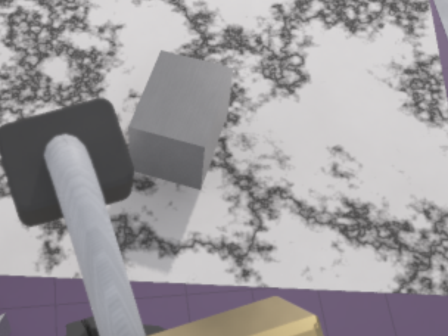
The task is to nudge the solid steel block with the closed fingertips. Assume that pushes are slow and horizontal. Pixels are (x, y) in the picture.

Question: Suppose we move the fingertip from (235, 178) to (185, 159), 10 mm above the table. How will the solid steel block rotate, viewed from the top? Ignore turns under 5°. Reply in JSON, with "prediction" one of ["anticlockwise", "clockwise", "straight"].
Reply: {"prediction": "clockwise"}
